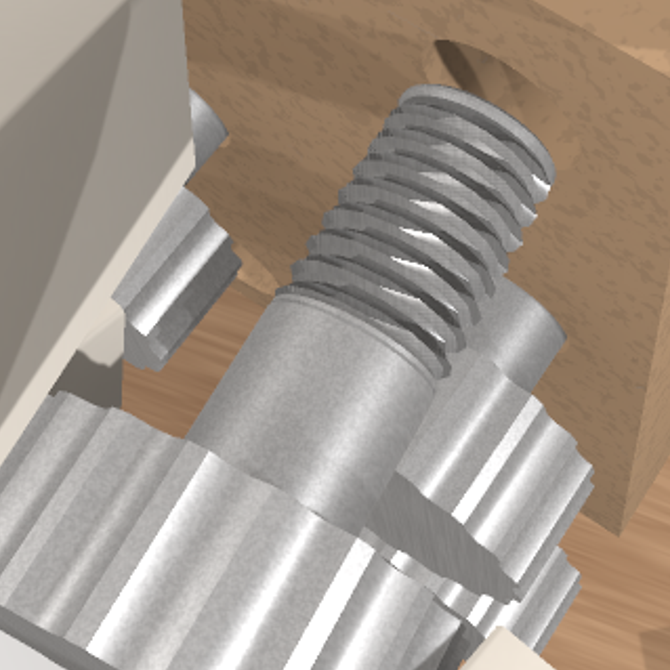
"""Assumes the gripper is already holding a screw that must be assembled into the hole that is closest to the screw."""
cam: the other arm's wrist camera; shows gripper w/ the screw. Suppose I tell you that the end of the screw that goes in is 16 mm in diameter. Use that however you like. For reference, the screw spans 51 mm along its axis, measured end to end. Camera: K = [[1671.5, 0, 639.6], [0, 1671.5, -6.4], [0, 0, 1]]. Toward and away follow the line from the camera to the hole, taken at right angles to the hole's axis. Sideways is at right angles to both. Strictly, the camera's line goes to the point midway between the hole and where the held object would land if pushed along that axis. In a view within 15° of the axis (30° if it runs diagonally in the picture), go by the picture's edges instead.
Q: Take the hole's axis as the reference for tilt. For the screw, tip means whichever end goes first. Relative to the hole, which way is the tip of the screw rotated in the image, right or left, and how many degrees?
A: Left, 6 degrees
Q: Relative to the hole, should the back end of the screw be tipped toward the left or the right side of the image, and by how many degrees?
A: Toward the left side, 6 degrees
